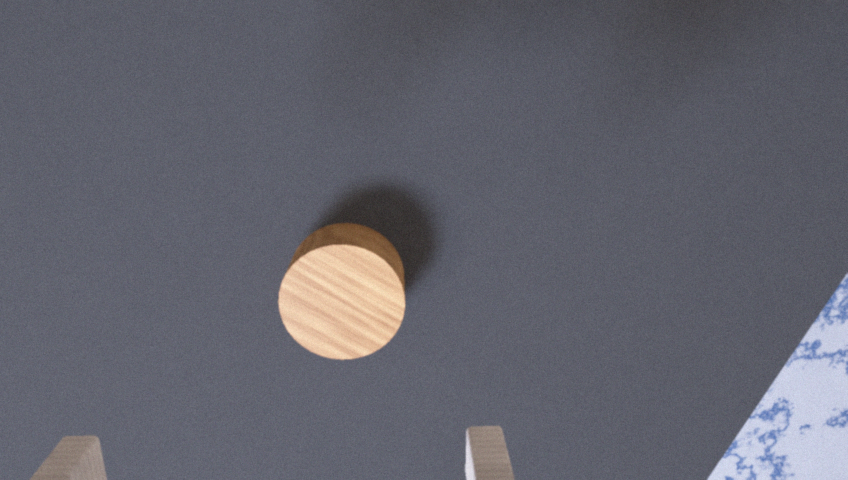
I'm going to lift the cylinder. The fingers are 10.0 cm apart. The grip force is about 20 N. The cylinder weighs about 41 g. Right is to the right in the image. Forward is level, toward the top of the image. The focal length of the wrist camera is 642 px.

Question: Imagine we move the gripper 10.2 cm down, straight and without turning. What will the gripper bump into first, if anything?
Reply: Nothing

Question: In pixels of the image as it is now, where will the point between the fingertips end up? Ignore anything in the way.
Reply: (325, 301)
